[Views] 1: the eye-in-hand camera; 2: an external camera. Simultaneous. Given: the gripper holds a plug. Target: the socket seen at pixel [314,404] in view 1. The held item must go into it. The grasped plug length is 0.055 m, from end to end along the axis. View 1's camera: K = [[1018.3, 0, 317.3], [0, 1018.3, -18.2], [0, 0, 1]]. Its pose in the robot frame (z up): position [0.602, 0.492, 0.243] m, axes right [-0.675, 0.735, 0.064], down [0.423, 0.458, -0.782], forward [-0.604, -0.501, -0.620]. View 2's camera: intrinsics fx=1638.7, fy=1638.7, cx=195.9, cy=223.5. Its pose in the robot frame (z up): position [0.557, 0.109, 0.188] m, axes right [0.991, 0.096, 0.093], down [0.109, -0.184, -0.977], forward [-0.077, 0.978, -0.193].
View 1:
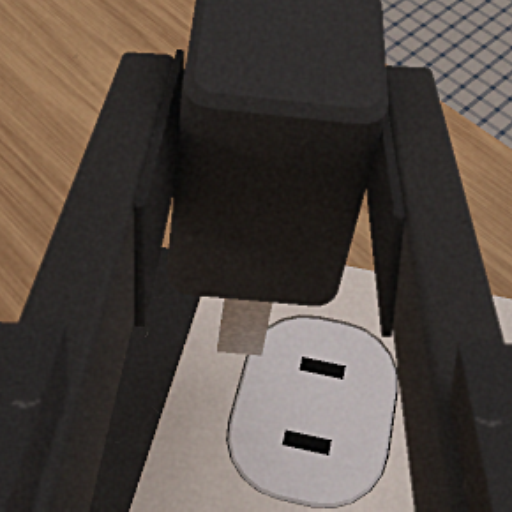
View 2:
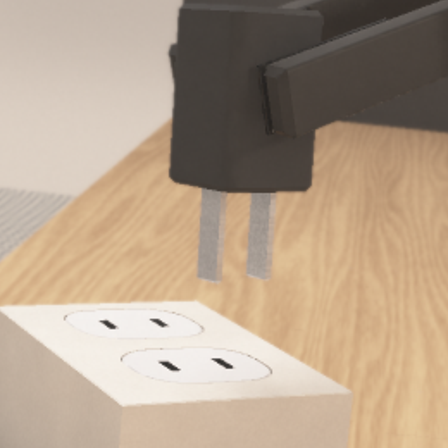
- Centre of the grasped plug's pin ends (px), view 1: (242,310)
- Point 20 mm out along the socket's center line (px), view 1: (323,331)
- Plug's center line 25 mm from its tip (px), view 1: (261,202)
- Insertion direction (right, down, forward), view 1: [-0.06, 0.78, 0.62]
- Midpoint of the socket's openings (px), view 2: (196,364)
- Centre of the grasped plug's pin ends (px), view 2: (233,279)
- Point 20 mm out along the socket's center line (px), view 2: (205,272)
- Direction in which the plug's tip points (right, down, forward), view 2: [-0.06, 0.99, 0.12]
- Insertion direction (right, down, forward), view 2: [-0.09, 0.98, 0.19]
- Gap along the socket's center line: 22 mm
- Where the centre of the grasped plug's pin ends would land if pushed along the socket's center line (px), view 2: (223,381)
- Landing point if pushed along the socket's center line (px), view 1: (239,389)

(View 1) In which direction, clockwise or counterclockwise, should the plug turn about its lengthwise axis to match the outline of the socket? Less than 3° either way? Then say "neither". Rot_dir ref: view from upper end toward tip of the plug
Clockwise

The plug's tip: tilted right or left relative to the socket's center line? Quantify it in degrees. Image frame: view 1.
5° left

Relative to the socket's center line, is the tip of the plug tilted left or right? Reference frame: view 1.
Left

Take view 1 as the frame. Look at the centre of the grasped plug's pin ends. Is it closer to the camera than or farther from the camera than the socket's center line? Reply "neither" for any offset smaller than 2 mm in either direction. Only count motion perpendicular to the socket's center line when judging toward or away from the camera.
neither

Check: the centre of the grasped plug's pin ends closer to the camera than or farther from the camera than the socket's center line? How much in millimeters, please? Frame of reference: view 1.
2 mm farther

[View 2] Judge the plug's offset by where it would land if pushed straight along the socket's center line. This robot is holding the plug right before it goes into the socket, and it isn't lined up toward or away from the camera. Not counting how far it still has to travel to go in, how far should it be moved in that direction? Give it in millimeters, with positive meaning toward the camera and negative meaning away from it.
-10 mm

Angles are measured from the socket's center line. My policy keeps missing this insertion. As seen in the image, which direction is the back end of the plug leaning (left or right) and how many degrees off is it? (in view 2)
Left, 2 degrees

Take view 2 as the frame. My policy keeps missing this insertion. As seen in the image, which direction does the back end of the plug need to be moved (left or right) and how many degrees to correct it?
Right, 2 degrees
